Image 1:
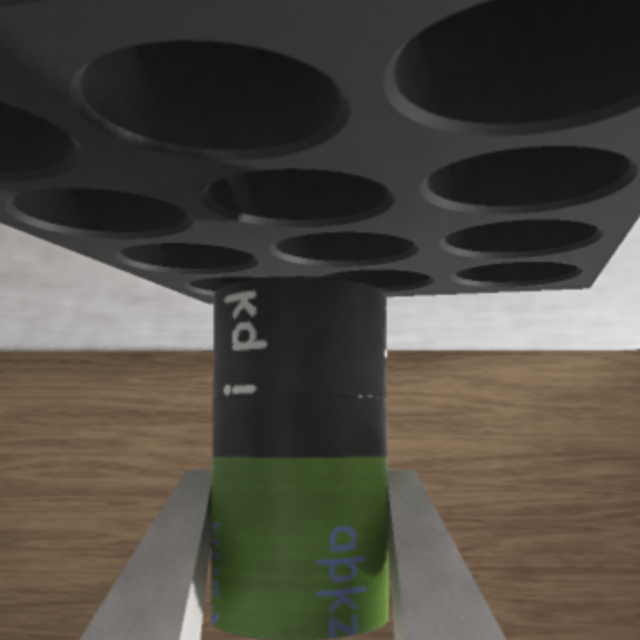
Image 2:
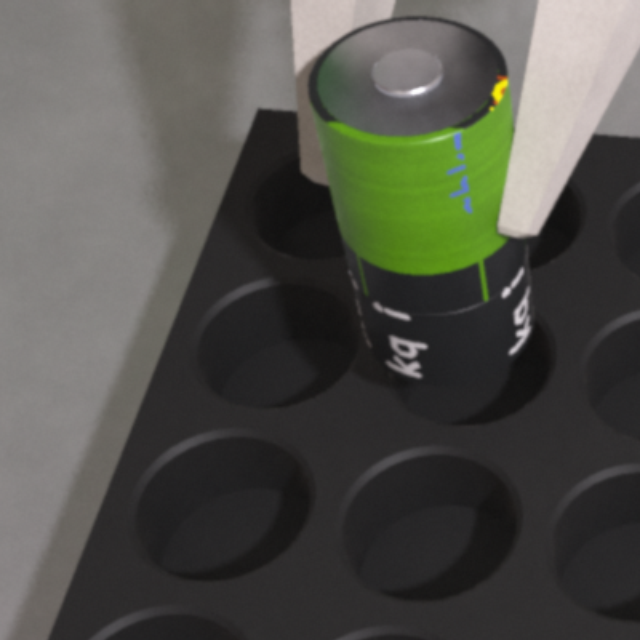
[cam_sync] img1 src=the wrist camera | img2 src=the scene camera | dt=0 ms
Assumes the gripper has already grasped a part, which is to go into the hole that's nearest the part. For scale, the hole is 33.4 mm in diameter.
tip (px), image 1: (300,295)
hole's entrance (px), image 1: (298,201)
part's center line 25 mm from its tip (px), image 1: (300,425)
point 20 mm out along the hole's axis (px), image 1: (298,309)
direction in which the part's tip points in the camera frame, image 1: [0.00, -1.00, 0.07]
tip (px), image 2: (450,323)
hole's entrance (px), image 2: (470,357)
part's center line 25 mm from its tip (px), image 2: (434,231)
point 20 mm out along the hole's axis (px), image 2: (457,293)
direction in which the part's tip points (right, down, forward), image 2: [-0.02, 0.62, 0.79]
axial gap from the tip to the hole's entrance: 16.6 mm
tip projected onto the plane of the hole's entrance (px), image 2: (460,375)
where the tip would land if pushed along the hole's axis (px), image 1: (300,209)
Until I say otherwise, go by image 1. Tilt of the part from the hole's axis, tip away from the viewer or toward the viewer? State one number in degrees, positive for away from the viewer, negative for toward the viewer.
+2
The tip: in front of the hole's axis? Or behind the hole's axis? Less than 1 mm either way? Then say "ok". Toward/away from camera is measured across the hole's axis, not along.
behind
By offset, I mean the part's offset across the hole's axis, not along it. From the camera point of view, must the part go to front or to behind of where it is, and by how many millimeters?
To front, 4.9 mm
